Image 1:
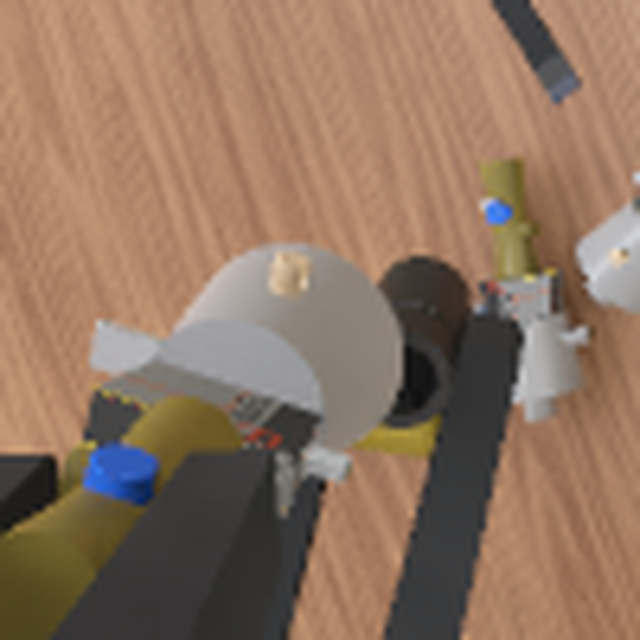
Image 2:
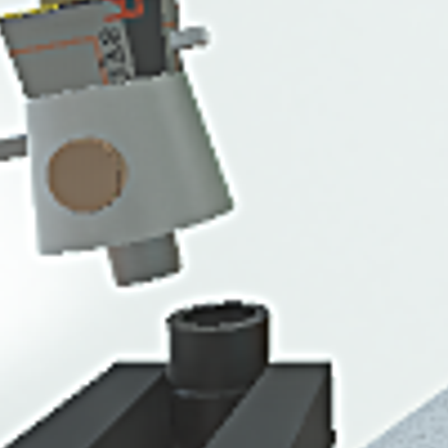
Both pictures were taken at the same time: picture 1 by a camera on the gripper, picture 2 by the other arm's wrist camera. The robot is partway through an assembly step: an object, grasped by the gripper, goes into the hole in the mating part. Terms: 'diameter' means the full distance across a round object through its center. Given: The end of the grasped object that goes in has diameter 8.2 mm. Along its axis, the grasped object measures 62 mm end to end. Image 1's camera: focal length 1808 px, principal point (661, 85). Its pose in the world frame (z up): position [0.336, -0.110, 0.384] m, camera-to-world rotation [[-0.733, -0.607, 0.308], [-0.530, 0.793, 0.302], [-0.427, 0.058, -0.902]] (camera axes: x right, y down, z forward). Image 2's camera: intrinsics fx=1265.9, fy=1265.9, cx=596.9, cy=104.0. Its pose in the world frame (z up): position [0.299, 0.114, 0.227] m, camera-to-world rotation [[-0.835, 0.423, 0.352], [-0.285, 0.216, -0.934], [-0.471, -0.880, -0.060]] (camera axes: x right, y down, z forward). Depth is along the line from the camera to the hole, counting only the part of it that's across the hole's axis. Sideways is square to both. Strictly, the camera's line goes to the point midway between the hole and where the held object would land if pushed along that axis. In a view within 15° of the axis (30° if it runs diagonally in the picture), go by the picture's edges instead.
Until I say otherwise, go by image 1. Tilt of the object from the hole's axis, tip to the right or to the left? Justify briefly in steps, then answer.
Tip at (317, 331)
50 mm back along its center line: (108, 529)
If it were straight, that would be at (211, 573)
The difference has a component of 112.5 px to the left
At about 12.46 px/mm, that's 112.5 / 12.46 = 9.0 mm
Its back end leans asin(9.0 / 50) = 10° that way, so its tip points to the right
Answer: right
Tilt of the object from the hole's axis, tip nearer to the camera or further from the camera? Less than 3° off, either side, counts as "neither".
neither
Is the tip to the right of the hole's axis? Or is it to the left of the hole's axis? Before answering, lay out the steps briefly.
Tip at (317, 331), hole at (399, 380)
Gap along the axis ≈ 3.4 mm
Pushed straight in, it lands at (322, 318)
Its miss has a component of 93.3 px to the left
Scale that way ≈ 9.11 px/mm
Offset = 93.3 / 9.11 = 10.2 mm
Answer: left
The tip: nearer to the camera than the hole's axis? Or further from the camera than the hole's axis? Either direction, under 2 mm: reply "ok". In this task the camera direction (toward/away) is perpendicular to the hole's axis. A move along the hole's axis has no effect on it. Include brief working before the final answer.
Image 1: tip at (317, 331), hole at (399, 380)
Image 2: tip at (149, 276), hole at (218, 315)
Let g be the gap along the axis, d the offset away from image 1's camera, and s the offset to the right in image 1
s ≈ -10.2 mm
In image 1 it looks -2.6 mm out along the axis: 0.43 g + 0.9 d + 0.05 s = -2.6
In image 2 it looks 5.4 mm out along the axis: 0.96 g - 0.26 d - 0.11 s = 5.4
Solving: g = 3.4 mm, d = -3.9 mm
Answer: nearer
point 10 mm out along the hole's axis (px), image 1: (387, 419)
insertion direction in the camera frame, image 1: [-0.01, -0.26, 0.96]
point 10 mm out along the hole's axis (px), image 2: (215, 232)
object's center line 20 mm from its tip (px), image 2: (112, 116)
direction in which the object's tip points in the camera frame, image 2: [0.18, 0.98, 0.11]
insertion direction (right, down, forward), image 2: [0.00, 0.99, 0.13]
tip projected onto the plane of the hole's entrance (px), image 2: (150, 303)
